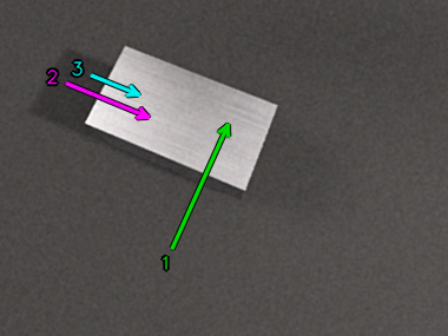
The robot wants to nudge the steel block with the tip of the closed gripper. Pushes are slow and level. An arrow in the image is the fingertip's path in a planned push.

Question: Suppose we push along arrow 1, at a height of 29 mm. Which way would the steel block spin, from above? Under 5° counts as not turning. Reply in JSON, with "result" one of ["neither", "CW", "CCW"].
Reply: {"result": "CCW"}
